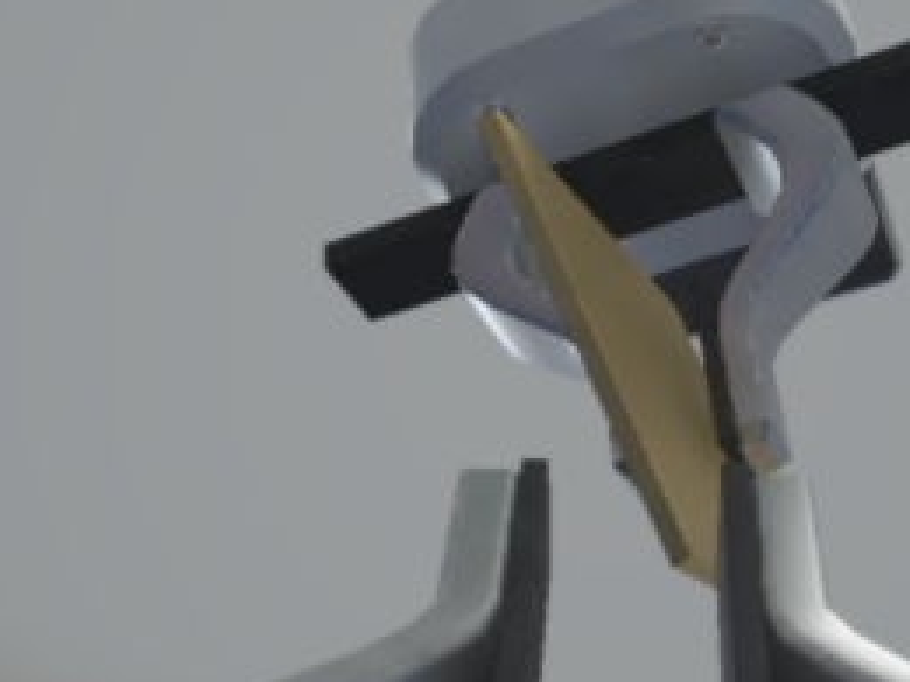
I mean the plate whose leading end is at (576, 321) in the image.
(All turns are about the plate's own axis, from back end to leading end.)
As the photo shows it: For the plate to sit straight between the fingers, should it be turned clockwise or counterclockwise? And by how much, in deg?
clockwise, 11°
